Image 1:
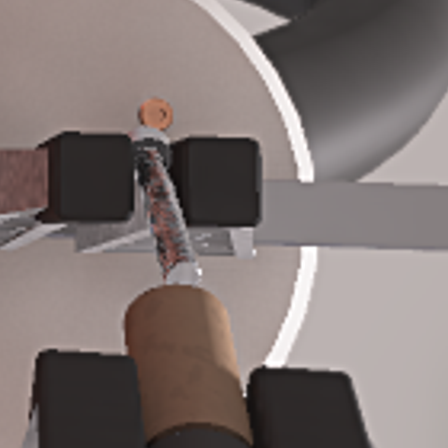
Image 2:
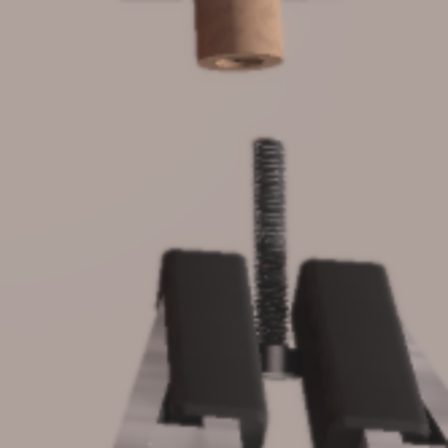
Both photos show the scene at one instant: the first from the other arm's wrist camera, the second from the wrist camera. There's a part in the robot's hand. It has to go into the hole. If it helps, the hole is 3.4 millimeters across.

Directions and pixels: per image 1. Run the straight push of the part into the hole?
Not yet. Tilt the part's back end 5° to the right and 4° nearer to the camera, pivoting on its tip. Shift the part 1.1 mm to the left and 2.6 mm nearer to the camera. Then push it straight in.
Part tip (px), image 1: (182, 278)
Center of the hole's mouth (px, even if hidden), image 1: (175, 323)
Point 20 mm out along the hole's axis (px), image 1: (150, 158)
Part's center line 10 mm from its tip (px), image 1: (161, 205)
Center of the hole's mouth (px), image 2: (240, 62)
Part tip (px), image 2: (268, 141)
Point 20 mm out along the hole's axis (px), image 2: (253, 292)
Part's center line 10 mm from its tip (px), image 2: (270, 258)
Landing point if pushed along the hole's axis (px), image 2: (262, 57)
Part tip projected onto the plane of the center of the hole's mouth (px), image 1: (194, 346)
